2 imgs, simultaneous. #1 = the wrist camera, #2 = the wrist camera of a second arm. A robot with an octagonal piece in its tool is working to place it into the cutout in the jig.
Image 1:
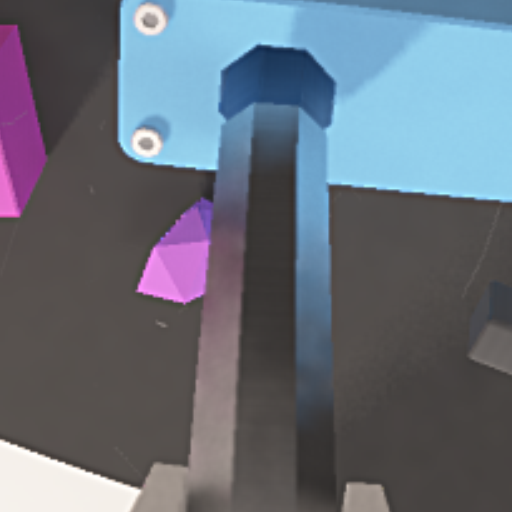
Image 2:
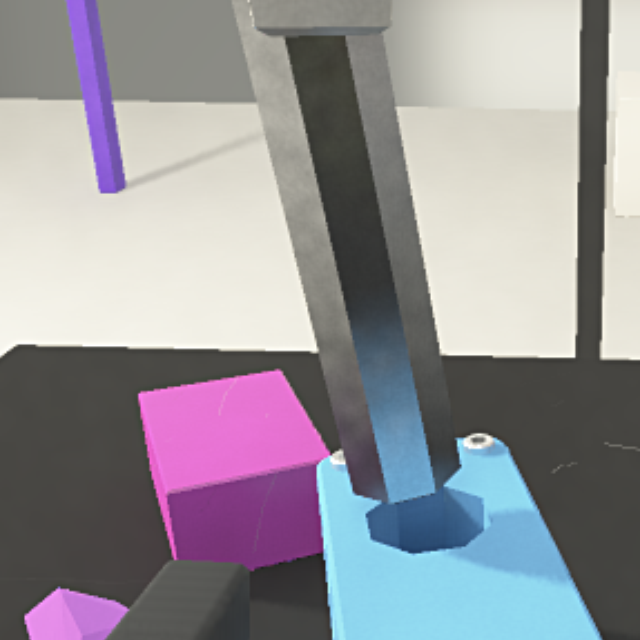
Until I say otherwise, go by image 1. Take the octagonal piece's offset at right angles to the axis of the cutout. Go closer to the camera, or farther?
Closer.
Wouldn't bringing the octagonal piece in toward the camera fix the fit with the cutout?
Yes
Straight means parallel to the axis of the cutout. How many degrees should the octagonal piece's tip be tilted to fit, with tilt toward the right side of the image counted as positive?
4°
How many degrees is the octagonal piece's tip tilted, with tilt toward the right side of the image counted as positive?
-4°
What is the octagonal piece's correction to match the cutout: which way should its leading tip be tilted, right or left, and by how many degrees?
Right, 4 degrees
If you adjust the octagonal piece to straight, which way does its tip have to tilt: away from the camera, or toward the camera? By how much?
Away from the camera, 7 degrees
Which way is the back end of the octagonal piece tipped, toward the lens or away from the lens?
Away from the lens
